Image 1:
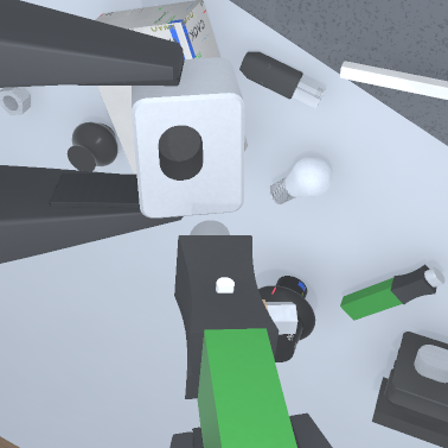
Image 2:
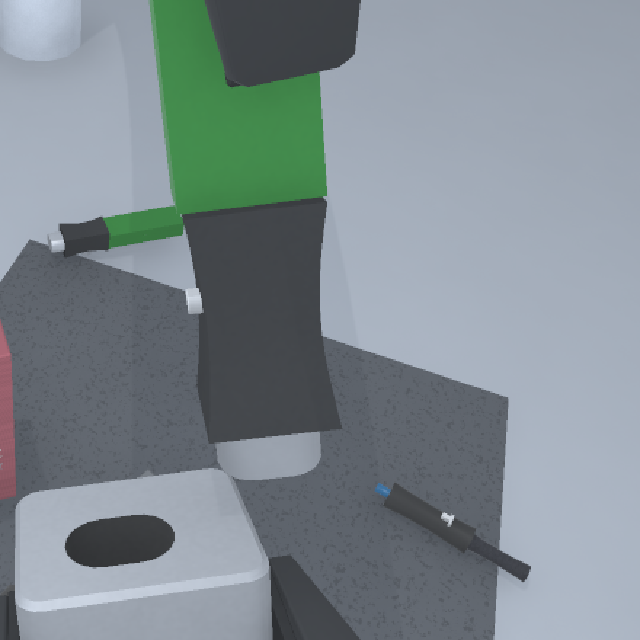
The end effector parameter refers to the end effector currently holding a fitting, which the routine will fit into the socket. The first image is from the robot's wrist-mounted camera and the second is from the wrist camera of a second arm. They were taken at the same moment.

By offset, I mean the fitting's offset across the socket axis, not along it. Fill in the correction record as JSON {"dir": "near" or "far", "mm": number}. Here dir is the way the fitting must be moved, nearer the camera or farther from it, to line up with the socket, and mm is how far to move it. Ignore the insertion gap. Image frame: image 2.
{"dir": "near", "mm": 6.8}

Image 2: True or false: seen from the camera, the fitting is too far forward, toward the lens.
False

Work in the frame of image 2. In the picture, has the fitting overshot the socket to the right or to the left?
It has overshot to the right.

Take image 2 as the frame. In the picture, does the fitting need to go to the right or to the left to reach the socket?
It needs to go to the left.

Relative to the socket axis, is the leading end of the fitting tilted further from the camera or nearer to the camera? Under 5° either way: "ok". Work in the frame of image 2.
ok

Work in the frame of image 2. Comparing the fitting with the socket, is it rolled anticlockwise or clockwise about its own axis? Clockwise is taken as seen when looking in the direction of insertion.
Clockwise

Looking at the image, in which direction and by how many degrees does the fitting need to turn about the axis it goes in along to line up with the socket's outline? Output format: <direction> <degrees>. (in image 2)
counterclockwise 6

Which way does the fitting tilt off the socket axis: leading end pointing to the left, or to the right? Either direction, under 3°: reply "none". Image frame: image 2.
none

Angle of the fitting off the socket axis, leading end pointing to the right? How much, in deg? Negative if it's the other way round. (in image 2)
2

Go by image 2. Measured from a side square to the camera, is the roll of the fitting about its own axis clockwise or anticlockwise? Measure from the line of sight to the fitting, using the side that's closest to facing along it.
Anticlockwise
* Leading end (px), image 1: [208, 243]
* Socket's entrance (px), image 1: [181, 153]
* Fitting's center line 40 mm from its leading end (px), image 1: [240, 418]
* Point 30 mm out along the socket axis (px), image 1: [194, 262]
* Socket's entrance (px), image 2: [119, 539]
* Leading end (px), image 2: [269, 460]
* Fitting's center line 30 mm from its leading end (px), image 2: [245, 197]
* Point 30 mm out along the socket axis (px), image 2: [92, 272]
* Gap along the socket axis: 4.5 mm
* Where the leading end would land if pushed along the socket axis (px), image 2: [270, 495]
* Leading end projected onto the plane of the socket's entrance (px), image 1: [206, 229]

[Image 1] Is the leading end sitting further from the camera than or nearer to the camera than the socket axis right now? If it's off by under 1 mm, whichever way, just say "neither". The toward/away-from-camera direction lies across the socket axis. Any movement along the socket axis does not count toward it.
Further

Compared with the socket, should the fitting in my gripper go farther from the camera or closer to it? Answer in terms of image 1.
It should go closer to the camera.
